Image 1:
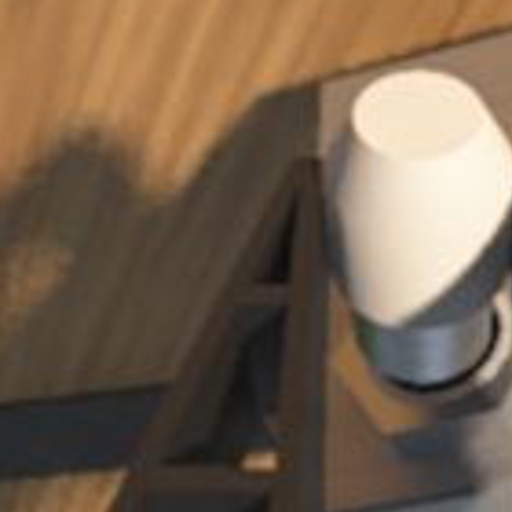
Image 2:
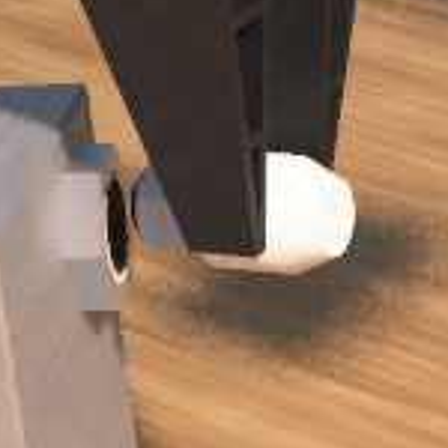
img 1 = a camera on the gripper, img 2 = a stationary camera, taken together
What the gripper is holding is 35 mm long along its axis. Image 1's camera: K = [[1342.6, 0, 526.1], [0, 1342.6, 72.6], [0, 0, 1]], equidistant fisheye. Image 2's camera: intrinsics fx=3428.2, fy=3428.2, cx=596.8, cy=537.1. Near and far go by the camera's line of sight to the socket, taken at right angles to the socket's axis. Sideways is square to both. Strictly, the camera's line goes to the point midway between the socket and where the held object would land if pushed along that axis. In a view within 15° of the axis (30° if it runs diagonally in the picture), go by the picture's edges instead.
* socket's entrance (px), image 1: (438, 338)
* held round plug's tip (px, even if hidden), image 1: (421, 338)
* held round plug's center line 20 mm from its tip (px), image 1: (419, 221)
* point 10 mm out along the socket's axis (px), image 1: (409, 288)
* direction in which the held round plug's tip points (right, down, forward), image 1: [-0.05, 0.75, 0.66]
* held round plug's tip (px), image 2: (147, 201)
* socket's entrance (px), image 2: (116, 226)
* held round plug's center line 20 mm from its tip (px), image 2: (254, 211)
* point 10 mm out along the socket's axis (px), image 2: (176, 223)
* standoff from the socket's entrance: 6 mm
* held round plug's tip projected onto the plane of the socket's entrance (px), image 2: (113, 203)
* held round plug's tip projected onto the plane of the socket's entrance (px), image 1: (437, 365)

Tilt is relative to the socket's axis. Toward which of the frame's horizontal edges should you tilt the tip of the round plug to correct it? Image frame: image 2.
Toward the bottom edge

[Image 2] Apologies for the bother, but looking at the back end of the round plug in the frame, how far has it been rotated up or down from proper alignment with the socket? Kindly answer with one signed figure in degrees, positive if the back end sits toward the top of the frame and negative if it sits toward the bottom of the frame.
-7°

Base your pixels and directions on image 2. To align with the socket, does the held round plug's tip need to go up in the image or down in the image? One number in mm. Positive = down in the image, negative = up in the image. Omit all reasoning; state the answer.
4

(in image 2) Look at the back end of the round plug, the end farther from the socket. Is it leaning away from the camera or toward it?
Toward it

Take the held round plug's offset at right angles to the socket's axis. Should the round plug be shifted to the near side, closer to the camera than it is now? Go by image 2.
No

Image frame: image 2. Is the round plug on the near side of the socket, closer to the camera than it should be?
Yes
